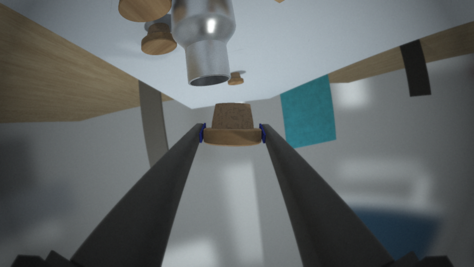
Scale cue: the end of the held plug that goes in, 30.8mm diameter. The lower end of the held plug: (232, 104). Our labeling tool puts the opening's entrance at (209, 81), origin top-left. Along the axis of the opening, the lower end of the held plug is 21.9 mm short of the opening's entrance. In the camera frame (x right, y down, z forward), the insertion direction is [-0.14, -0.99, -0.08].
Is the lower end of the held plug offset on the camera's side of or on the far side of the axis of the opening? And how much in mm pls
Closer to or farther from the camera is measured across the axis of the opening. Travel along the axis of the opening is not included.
Can't tell exactly from this view: probably between 11.0 mm to the camera's side and 4.0 mm to the far side. I'd look again from closer, or from another side.
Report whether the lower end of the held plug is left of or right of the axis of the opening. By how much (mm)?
right, 15.2 mm
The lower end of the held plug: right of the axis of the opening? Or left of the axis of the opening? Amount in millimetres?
right, 15.2 mm
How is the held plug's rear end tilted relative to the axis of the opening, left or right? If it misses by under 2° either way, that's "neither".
left
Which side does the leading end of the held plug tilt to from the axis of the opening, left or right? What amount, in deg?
right, 9°
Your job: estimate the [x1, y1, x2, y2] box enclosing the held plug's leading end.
[215, 102, 250, 105]
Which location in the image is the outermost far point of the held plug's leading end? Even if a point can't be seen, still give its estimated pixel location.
(232, 105)
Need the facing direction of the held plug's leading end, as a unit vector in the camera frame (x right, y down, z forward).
[0.01, -1.00, -0.08]
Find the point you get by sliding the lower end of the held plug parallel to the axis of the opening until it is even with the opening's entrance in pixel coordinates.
(228, 76)
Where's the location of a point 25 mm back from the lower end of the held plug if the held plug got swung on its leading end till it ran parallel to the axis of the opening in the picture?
(237, 137)
